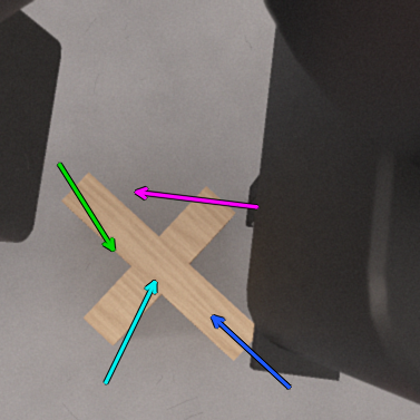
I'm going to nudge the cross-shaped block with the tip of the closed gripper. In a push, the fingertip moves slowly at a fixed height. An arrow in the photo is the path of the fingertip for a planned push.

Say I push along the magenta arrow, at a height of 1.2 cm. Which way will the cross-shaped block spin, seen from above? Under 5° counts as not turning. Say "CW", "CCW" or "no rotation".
CCW
